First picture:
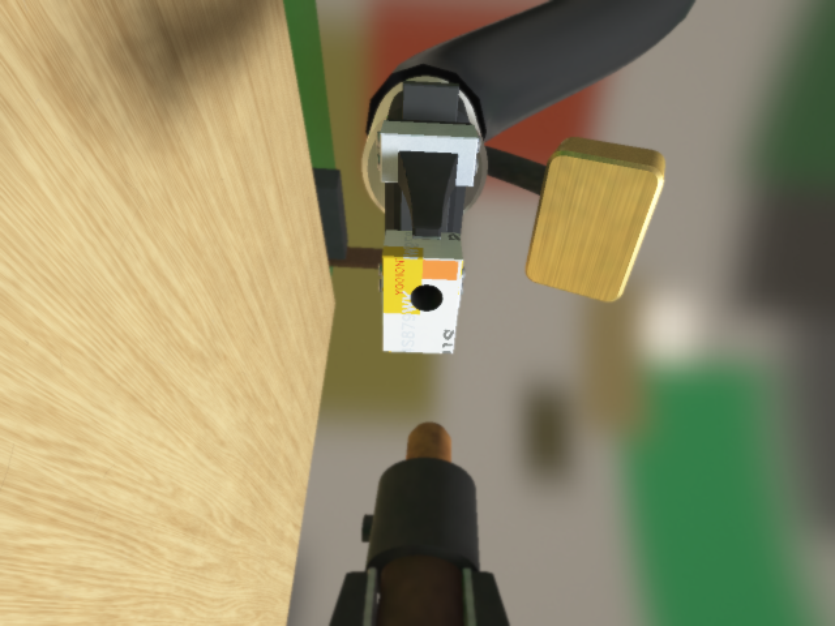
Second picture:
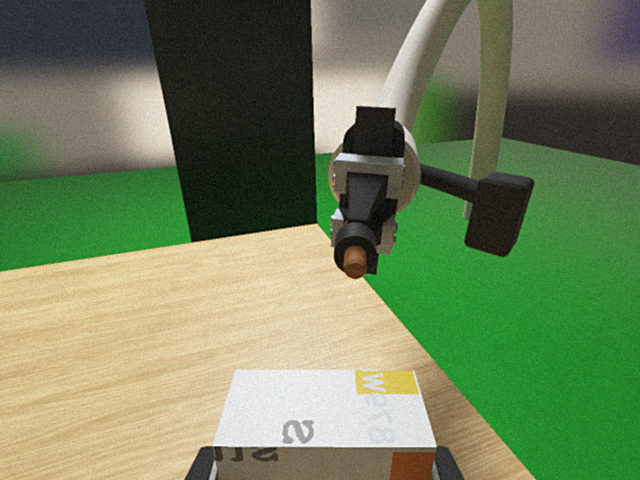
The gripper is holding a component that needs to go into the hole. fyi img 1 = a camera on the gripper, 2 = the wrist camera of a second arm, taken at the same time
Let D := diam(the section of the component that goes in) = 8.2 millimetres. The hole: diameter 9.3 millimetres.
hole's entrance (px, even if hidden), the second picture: [344, 402]
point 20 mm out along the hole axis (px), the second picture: [341, 337]
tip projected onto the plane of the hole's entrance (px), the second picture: [374, 401]
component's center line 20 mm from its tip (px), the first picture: [424, 532]
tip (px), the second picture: [355, 271]
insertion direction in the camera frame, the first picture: [0.01, -0.60, 0.80]
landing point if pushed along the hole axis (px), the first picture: [428, 280]
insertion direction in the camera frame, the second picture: [0.00, 0.42, -0.91]

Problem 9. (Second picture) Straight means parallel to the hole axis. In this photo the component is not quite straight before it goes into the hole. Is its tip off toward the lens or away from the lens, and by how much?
Toward the lens, 3.3°

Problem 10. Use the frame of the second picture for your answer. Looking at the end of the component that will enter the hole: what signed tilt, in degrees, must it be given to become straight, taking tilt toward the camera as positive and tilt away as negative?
-3.3°
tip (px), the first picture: [429, 433]
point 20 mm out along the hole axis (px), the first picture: [426, 343]
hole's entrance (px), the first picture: [426, 298]

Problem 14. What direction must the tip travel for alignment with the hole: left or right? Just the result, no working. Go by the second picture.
left

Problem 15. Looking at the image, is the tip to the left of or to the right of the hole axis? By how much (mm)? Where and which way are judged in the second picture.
6.1 mm right

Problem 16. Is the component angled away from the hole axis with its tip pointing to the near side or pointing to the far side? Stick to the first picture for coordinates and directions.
far side
